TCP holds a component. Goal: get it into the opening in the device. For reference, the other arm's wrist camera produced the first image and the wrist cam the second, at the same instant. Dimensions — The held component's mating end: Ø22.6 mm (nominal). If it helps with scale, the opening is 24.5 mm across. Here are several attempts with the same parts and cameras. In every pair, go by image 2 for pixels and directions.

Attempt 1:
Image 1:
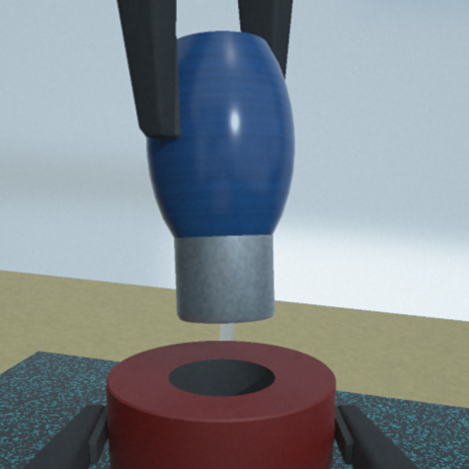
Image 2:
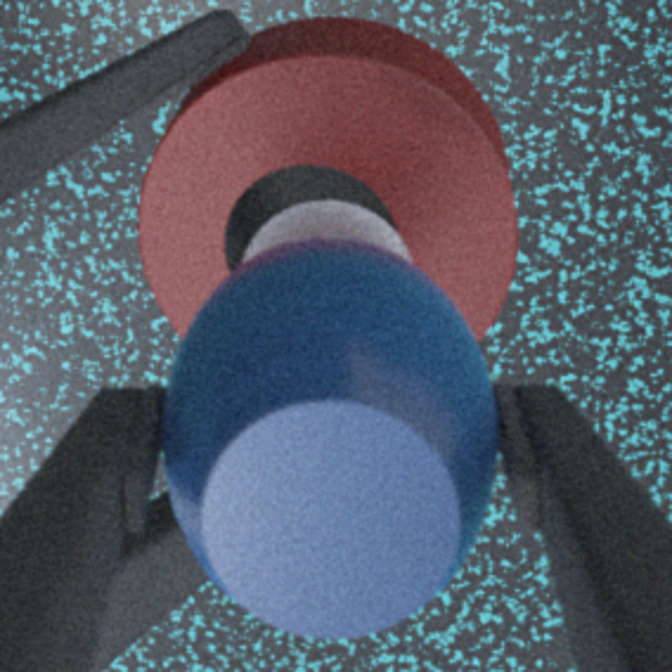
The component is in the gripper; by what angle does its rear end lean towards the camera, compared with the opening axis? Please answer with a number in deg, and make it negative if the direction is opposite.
6
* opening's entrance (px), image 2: [310, 247]
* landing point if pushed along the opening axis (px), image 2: [333, 241]

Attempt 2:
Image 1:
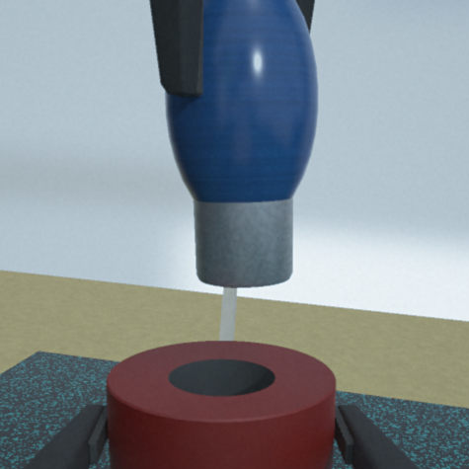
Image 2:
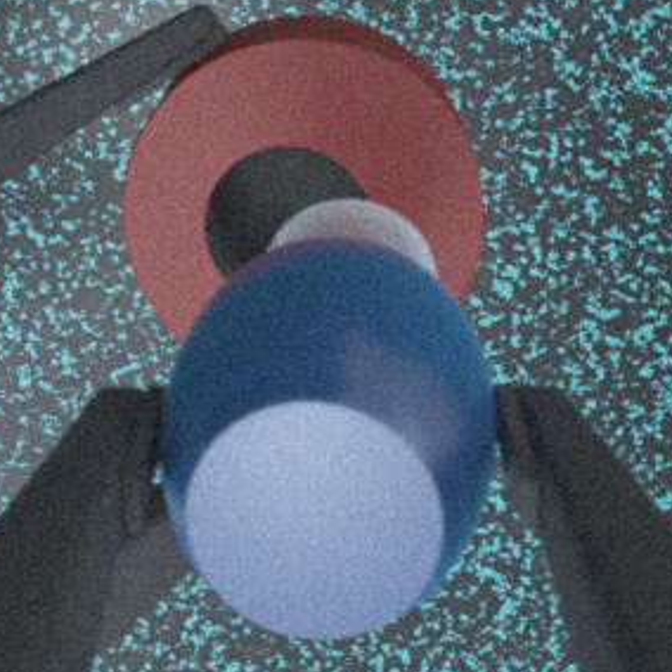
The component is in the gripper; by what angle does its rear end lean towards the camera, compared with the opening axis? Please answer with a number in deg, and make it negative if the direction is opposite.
0
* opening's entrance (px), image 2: [287, 227]
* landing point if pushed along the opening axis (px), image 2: [350, 229]

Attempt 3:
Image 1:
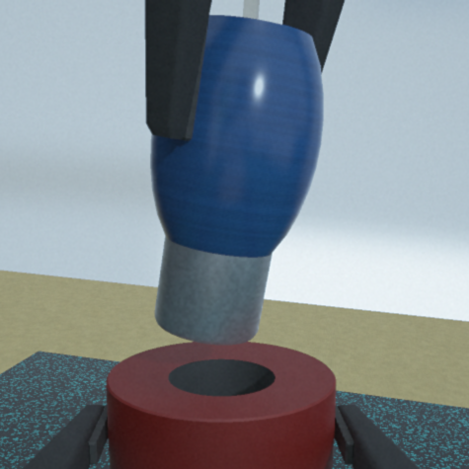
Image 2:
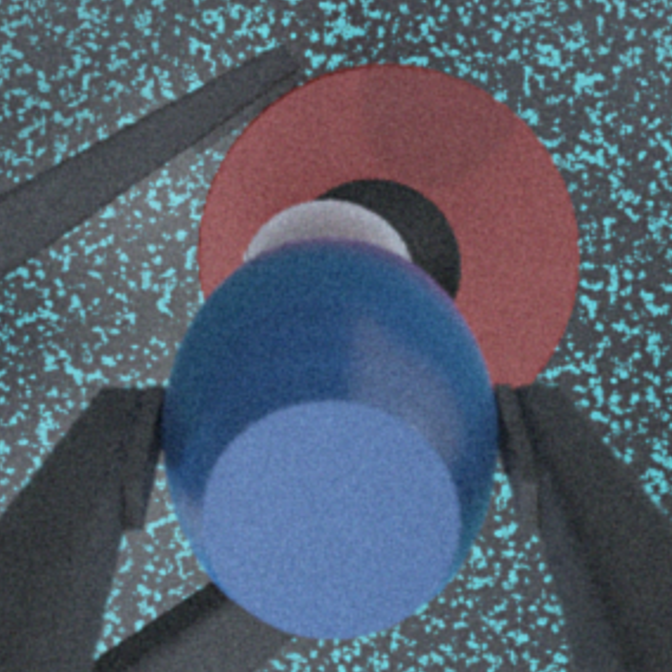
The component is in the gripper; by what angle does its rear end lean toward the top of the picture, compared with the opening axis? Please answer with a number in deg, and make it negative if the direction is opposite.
-10
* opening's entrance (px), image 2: [372, 266]
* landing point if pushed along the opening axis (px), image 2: [329, 265]

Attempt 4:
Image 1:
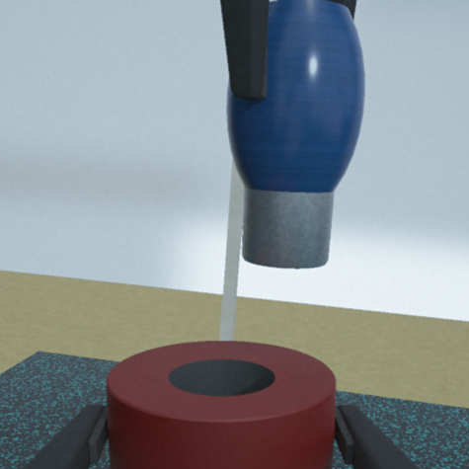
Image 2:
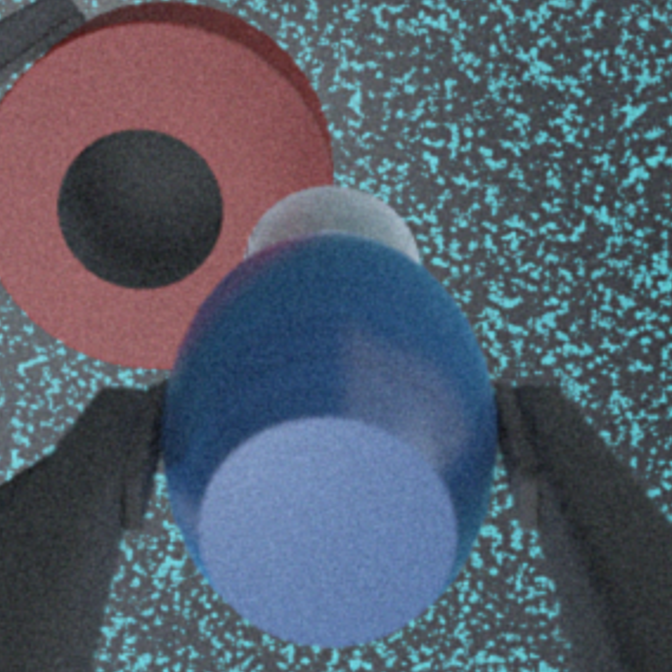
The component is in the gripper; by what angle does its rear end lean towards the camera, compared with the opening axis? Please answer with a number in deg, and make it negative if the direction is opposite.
-3
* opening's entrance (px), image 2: [140, 210]
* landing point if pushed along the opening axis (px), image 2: [330, 212]
